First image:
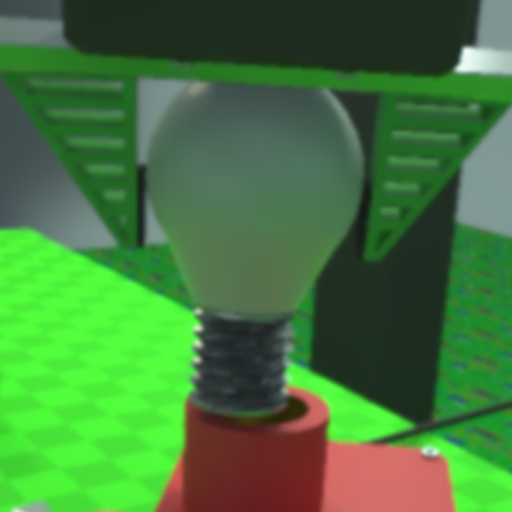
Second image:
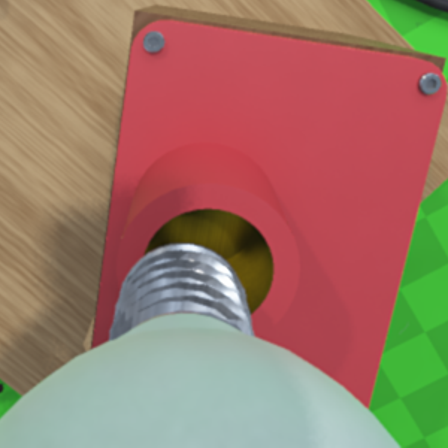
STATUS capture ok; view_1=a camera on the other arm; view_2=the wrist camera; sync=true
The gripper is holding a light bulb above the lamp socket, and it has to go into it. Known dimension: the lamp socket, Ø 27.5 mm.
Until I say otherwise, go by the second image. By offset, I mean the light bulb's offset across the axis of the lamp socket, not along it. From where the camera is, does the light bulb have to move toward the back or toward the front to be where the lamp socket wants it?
front
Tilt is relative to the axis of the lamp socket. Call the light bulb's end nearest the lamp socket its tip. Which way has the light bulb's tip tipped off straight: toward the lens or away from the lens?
Away from the lens, by 4°.
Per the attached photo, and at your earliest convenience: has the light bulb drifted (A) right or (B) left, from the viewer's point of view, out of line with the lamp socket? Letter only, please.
B
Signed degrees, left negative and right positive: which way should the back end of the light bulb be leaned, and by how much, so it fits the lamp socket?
-2°
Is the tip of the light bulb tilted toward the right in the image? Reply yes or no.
no
